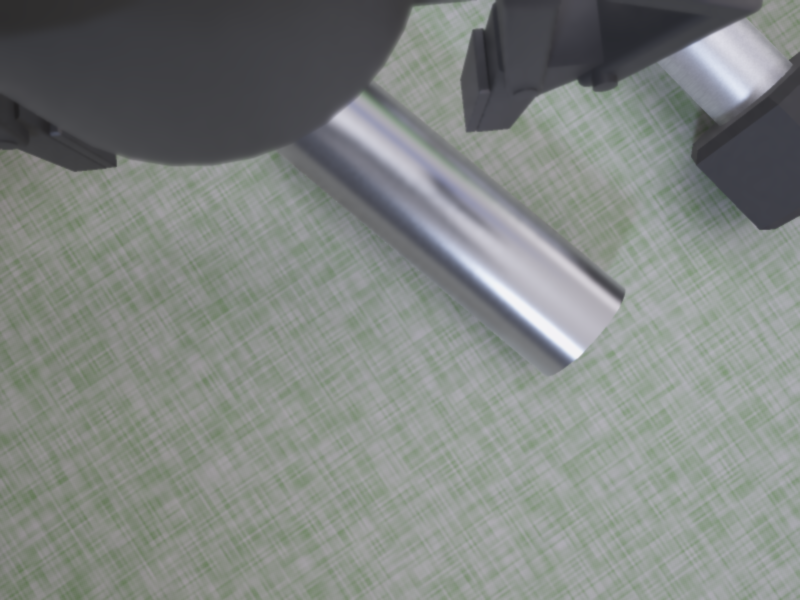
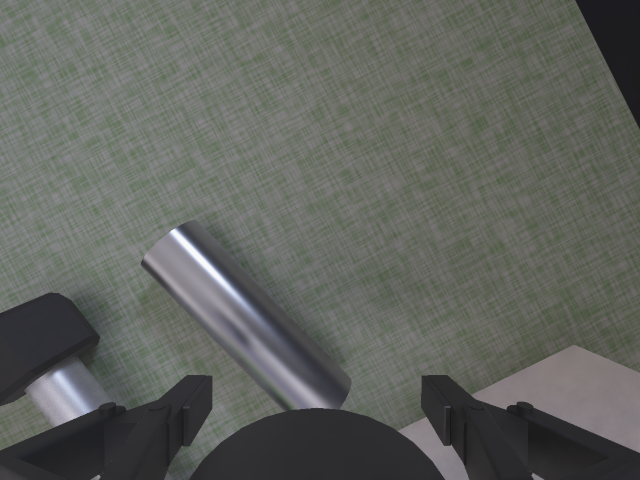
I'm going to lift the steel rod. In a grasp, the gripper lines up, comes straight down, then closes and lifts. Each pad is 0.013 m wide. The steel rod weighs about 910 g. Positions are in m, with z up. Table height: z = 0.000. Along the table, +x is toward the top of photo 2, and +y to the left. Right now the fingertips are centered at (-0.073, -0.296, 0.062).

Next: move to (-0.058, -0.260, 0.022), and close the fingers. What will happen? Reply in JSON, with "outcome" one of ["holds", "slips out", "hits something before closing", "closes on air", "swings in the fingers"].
{"outcome": "slips out"}
